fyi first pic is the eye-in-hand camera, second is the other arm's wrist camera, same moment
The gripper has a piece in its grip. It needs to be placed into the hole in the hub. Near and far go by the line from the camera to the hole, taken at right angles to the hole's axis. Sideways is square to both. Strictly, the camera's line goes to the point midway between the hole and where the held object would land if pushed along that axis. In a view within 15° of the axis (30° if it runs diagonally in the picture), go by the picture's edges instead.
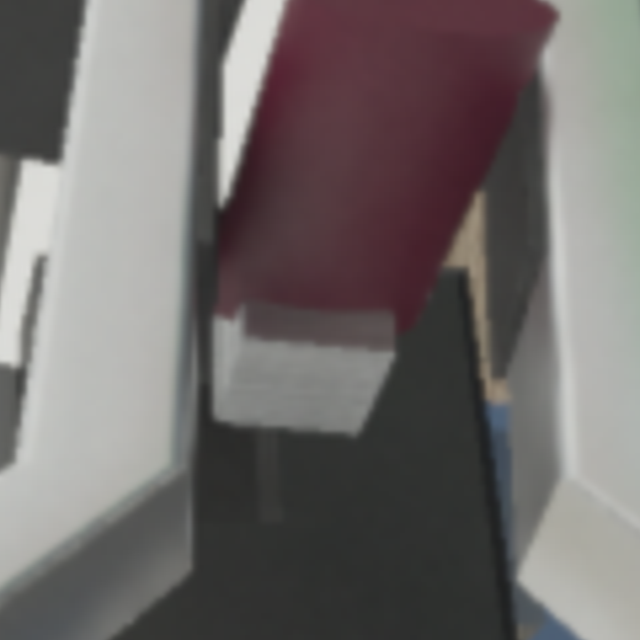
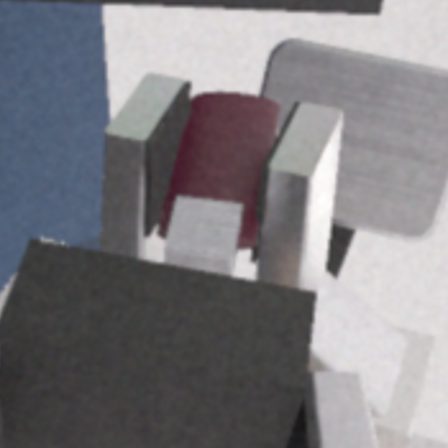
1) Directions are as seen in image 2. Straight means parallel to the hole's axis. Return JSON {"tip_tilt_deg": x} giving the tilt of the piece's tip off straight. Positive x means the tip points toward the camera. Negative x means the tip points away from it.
{"tip_tilt_deg": -6}
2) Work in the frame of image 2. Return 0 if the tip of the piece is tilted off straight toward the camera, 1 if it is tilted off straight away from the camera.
1
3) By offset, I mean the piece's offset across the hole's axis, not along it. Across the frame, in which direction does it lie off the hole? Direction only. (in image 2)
left
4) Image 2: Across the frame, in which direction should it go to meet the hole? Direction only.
right
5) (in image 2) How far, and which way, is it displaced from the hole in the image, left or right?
2.7 mm left
